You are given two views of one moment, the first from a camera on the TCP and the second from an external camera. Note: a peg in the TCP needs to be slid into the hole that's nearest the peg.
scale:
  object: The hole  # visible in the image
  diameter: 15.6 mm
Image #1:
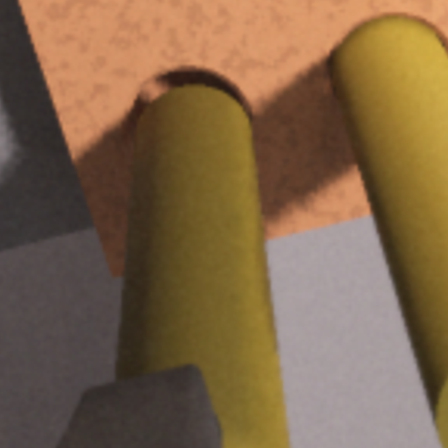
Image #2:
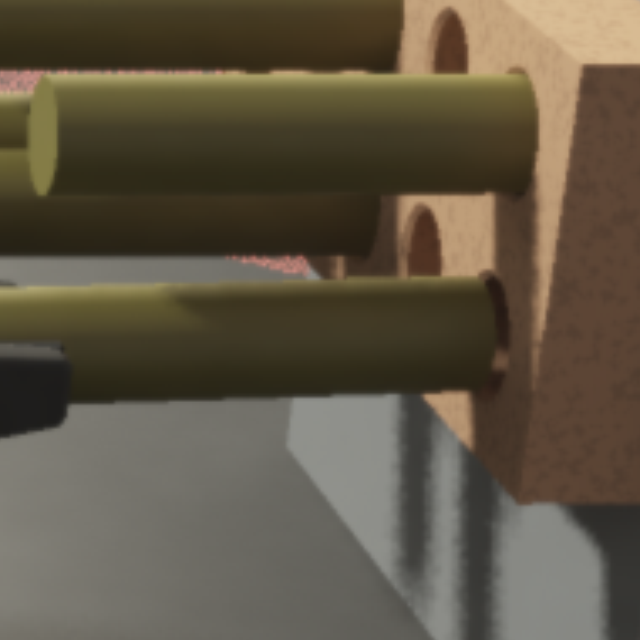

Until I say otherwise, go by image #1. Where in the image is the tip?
[193, 138]
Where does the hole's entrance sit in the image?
[187, 127]
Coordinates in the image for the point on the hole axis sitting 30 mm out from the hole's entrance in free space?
[185, 258]
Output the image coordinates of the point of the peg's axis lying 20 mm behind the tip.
[195, 230]
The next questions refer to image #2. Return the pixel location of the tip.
[472, 333]
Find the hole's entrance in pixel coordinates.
[486, 336]
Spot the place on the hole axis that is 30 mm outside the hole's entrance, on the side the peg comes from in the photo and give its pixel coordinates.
[261, 337]
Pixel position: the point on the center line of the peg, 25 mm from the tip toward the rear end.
[288, 339]
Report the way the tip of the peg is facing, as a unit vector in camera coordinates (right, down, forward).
[0.99, -0.04, 0.16]
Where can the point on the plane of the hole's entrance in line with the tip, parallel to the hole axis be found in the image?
[488, 333]
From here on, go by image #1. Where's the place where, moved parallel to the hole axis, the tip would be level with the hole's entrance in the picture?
[193, 130]
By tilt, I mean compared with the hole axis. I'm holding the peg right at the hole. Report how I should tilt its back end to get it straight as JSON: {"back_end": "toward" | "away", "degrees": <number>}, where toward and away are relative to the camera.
{"back_end": "toward", "degrees": 3}
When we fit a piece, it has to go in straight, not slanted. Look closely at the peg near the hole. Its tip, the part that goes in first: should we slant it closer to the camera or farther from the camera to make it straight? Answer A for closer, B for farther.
B
